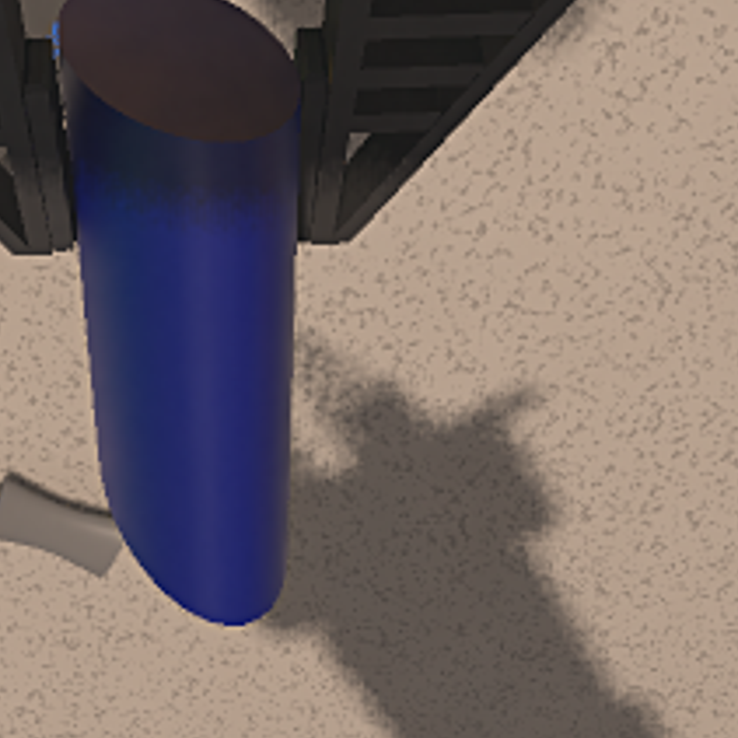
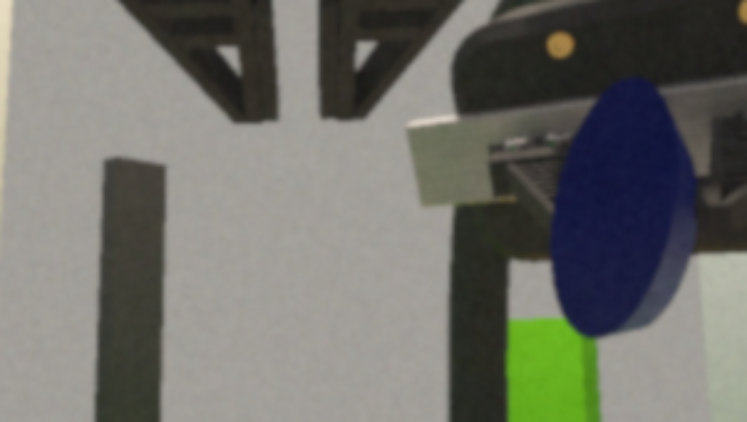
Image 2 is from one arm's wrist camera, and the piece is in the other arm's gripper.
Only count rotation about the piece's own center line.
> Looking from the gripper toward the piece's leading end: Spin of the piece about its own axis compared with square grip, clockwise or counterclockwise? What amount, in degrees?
Counterclockwise, 14°

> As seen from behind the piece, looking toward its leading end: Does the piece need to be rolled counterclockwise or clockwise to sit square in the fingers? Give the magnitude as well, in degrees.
Clockwise, 14°

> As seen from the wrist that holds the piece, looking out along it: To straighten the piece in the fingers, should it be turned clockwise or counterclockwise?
Clockwise
